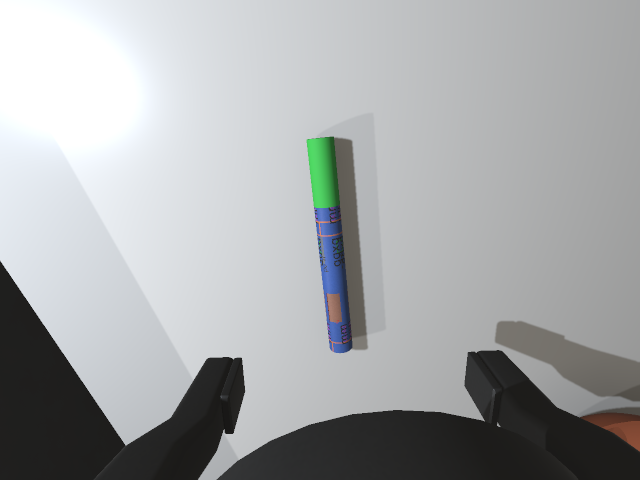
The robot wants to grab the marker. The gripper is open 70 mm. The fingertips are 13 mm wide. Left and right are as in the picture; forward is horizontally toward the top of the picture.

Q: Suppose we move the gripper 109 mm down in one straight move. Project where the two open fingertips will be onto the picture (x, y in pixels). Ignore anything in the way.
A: (278, 258) and (394, 255)

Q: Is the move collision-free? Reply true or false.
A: true

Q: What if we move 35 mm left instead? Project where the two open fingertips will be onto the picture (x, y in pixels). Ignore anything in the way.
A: (133, 374) and (355, 368)
